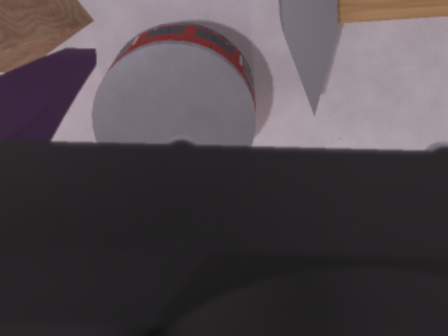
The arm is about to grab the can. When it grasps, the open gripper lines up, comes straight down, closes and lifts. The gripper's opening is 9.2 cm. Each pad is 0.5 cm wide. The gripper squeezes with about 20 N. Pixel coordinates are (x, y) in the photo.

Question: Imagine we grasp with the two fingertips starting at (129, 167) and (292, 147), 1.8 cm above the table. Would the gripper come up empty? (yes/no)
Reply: yes
